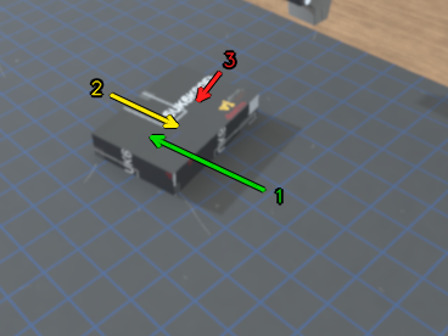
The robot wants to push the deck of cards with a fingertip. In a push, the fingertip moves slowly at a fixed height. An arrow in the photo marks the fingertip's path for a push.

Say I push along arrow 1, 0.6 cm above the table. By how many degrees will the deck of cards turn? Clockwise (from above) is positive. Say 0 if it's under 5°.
27
